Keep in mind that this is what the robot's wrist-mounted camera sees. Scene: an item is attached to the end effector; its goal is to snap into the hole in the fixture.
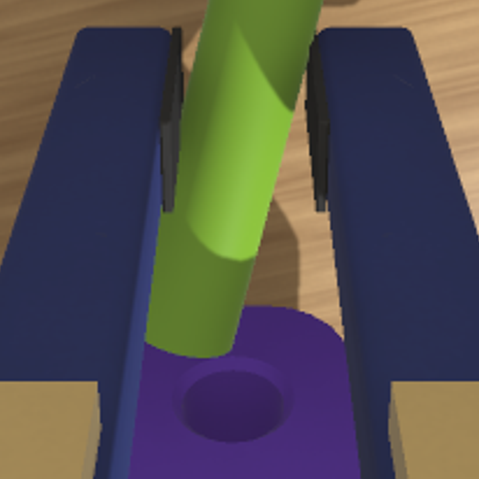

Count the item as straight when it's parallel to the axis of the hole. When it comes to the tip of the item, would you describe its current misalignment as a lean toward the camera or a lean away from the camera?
Toward
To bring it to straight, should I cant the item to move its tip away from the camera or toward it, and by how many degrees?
Tip away from the camera, 16°
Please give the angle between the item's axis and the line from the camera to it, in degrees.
67
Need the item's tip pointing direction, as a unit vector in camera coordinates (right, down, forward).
[-0.24, 0.95, 0.18]
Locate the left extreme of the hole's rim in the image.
(181,398)
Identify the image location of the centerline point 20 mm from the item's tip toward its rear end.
(218,188)
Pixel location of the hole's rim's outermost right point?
(284,395)
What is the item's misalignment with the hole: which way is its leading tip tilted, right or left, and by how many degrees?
Left, 15 degrees
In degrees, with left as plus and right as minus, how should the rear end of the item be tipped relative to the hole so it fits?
+15°
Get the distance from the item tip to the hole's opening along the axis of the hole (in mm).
11.7
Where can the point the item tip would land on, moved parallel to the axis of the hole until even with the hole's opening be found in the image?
(183,401)
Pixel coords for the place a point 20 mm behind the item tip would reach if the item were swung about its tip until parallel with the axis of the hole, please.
(177,202)
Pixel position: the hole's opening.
(232,397)
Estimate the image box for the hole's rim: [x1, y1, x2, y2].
[181, 362, 284, 434]
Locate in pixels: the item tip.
(181,332)
